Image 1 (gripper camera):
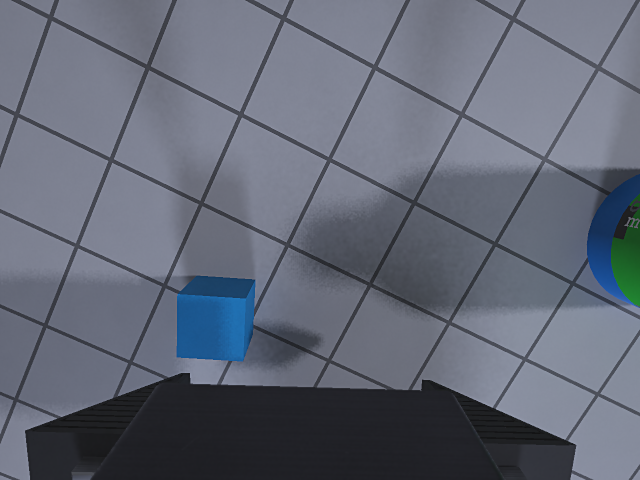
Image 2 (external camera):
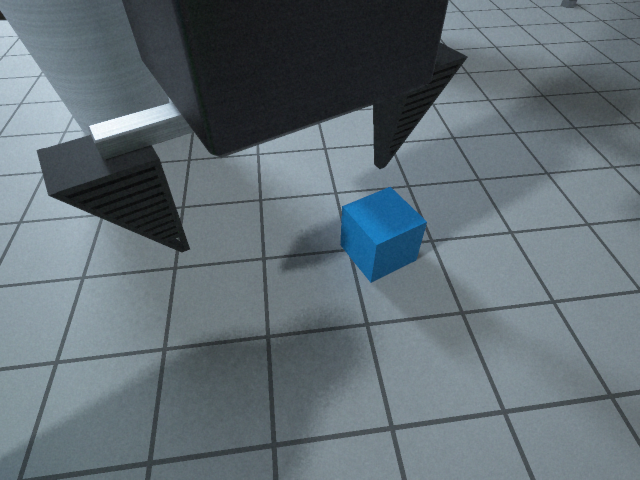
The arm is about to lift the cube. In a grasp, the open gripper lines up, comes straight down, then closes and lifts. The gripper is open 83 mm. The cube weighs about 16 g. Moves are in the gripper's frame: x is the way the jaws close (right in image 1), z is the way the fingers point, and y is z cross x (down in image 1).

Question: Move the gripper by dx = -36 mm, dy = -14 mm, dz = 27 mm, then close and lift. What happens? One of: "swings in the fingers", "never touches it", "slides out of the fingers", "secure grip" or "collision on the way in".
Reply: secure grip

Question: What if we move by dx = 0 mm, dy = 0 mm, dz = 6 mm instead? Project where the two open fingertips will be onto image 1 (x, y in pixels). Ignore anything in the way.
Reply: (195, 369) and (417, 375)
